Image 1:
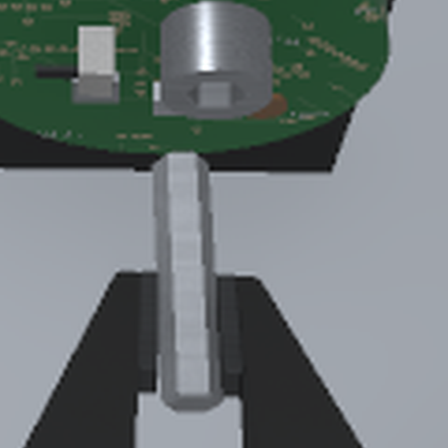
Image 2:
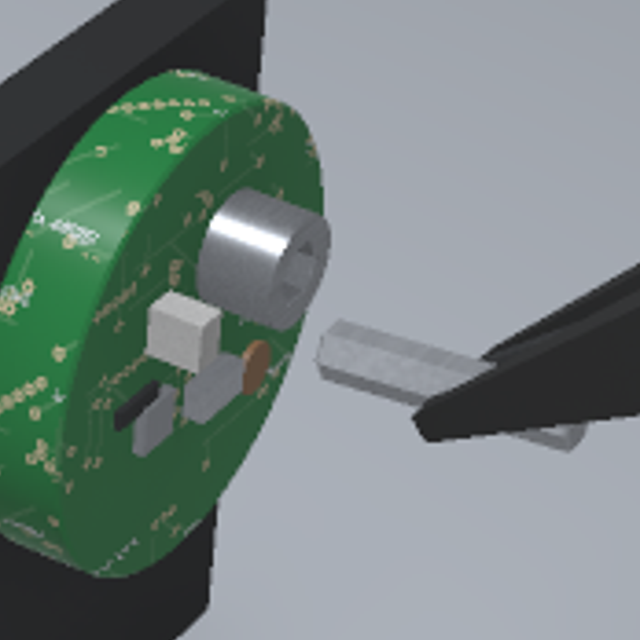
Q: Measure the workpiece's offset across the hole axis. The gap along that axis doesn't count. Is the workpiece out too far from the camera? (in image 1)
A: Yes
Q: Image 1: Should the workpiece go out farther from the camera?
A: No
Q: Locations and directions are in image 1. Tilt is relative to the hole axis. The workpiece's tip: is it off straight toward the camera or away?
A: Away, by 3.6°.
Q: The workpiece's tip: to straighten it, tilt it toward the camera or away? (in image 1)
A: Toward, by 3.6°.
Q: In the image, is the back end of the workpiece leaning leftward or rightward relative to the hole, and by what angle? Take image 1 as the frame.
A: Rightward, 2.4°
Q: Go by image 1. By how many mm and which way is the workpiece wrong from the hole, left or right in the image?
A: 5 mm left
